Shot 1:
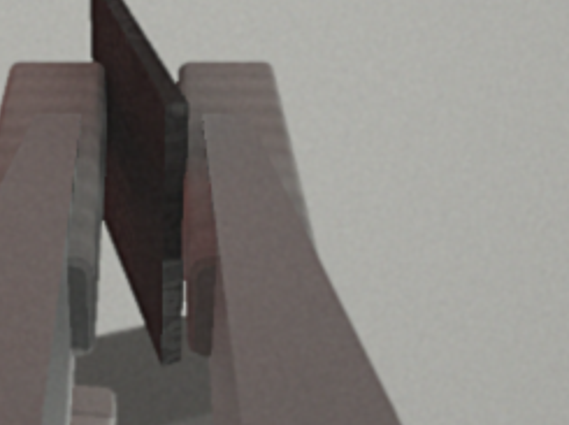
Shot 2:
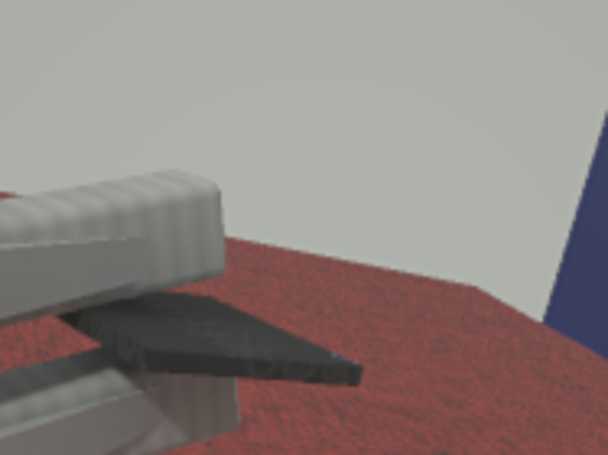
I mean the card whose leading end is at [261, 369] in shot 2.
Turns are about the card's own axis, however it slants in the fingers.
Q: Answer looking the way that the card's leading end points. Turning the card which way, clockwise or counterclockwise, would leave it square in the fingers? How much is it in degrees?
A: clockwise, 18°
